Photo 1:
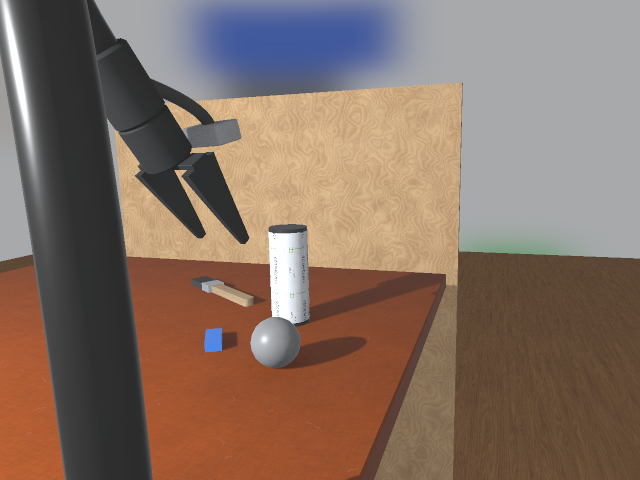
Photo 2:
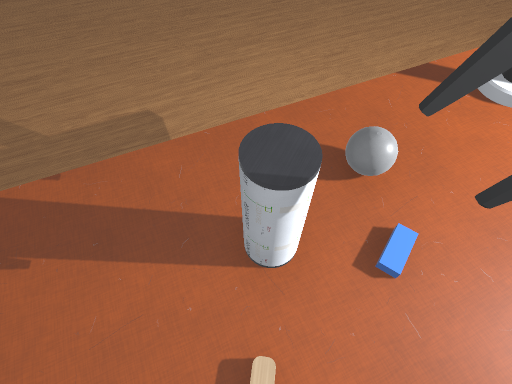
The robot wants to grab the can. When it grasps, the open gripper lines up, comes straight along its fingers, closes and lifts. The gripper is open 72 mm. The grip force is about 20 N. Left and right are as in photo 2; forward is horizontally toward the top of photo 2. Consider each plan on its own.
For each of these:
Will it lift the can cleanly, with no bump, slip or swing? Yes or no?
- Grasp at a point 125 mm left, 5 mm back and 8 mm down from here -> Yes
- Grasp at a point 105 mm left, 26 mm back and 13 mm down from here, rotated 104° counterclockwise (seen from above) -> Yes
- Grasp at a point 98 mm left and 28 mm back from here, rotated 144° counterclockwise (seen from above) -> No
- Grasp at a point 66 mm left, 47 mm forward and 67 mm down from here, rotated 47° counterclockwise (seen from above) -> No
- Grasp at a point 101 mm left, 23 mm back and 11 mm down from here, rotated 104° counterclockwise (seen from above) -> Yes
